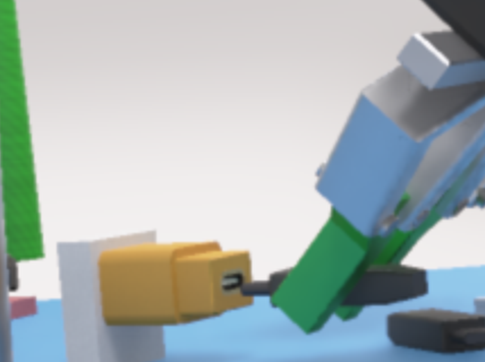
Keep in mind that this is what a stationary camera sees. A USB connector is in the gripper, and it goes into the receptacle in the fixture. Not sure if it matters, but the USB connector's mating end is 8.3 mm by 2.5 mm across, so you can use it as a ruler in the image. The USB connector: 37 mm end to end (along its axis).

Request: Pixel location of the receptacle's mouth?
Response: [232, 281]
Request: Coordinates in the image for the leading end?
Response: [248, 288]
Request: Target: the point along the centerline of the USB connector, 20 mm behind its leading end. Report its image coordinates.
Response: [339, 286]
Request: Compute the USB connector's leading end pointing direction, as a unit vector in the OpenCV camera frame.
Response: [-0.90, -0.03, 0.43]
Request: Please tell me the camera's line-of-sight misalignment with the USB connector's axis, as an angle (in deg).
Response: 64
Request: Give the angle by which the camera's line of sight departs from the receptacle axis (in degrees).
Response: 60
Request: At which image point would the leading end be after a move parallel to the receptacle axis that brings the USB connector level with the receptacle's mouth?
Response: [227, 289]
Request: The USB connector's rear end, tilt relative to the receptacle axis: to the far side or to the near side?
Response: Far side
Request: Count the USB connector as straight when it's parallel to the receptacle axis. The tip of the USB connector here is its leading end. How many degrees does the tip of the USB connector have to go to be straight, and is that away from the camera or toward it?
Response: 3°, away from the camera
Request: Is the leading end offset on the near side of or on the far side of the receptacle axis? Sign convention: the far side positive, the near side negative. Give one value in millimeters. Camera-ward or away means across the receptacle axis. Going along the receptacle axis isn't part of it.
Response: -2.1
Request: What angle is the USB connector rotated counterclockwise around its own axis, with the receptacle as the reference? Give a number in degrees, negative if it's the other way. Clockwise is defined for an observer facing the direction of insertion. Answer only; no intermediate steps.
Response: 1
